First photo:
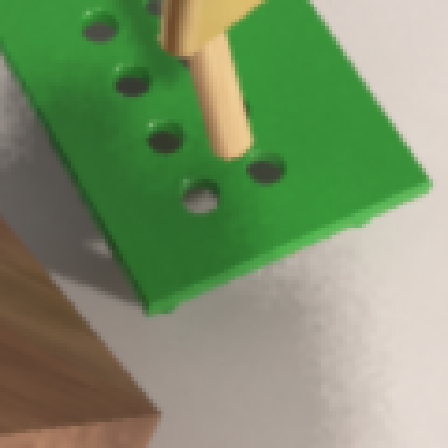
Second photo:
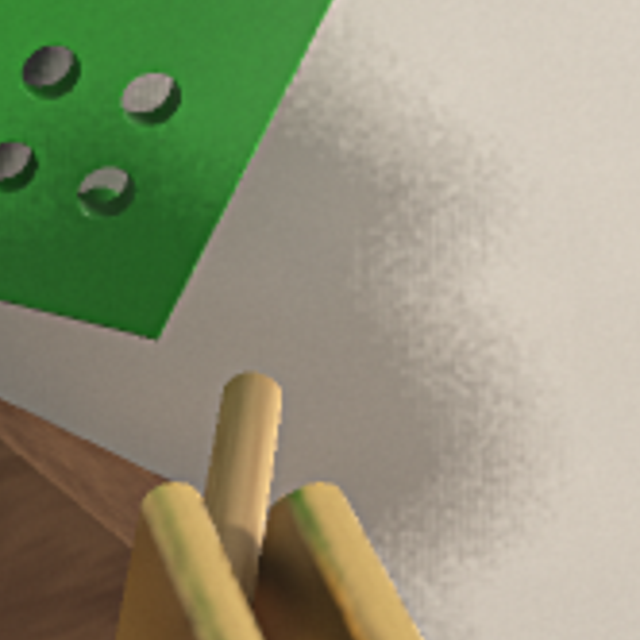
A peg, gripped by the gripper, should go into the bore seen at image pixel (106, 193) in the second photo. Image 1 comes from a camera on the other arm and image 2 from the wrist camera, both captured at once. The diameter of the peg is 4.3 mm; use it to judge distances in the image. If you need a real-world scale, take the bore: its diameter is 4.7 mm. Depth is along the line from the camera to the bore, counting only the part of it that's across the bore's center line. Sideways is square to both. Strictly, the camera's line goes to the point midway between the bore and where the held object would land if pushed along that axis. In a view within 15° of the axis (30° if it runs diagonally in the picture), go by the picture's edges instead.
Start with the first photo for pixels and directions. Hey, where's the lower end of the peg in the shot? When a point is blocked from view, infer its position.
[231, 145]
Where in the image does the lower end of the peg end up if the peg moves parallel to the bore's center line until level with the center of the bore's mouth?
[210, 251]
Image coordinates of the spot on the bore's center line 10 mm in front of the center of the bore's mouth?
[207, 153]
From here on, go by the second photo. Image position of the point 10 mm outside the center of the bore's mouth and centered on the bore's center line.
[133, 250]
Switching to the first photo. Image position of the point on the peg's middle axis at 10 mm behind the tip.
[214, 78]
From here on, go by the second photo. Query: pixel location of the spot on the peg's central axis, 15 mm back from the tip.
[234, 507]
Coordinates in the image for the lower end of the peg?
[252, 392]
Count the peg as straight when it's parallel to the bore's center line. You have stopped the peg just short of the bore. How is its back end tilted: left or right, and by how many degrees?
Left, 18°
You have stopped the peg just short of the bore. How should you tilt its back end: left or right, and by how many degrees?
Right, 18°
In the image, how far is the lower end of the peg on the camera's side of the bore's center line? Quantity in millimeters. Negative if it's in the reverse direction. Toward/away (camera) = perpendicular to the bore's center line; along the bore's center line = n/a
-6.8
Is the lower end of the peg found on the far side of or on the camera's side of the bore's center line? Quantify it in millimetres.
Far side, 6.8 mm
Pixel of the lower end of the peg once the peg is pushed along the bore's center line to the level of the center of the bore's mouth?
[172, 237]
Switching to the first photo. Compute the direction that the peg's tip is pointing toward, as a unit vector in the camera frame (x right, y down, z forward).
[0.26, 0.64, 0.72]
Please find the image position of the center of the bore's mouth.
[199, 194]
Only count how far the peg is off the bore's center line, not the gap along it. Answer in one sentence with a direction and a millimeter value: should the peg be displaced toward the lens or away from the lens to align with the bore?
It should be displaced 7.1 mm away from the lens.
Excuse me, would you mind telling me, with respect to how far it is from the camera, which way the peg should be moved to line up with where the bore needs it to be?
Farther from the camera
